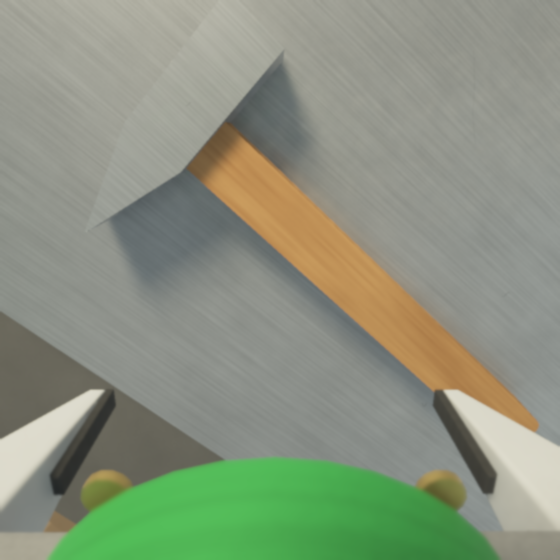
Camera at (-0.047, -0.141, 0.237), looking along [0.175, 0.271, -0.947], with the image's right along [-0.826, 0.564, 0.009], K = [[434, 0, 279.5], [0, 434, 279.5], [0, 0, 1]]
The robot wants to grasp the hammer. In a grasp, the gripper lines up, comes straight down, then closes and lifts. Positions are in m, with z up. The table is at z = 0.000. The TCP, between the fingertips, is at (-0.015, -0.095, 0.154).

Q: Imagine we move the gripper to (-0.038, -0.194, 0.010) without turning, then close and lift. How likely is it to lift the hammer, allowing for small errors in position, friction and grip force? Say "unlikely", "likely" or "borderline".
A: unlikely

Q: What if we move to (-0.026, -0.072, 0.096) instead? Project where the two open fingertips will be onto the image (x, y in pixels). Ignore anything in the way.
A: (237, 333) and (435, 333)

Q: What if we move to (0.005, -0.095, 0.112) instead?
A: (113, 352) and (334, 352)
